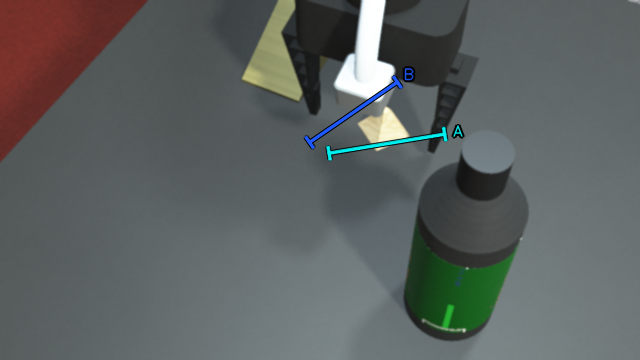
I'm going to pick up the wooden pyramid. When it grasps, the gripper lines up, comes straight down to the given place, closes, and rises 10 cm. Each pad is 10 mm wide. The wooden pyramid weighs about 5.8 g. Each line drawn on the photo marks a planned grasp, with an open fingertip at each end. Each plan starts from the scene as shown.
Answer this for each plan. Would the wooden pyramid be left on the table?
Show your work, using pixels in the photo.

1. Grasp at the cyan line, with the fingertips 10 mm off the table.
Open fingertips: [329, 153] and [444, 134]
Way in: clear.
Between the pads: nothing. They close 4 mm to the side of it.
Answer: Yes

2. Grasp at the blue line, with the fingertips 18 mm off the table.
Open fingertips: [309, 142] and [397, 82]
Way in: clear.
Between the pads: nothing. They close 7 mm to the side of it.
Answer: Yes
